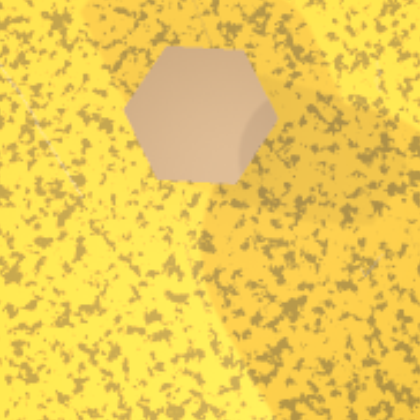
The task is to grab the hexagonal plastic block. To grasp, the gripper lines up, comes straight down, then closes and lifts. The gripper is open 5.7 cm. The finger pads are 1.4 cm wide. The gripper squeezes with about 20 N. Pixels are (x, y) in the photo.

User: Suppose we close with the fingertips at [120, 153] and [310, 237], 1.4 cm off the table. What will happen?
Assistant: It slips out as the fingers close.
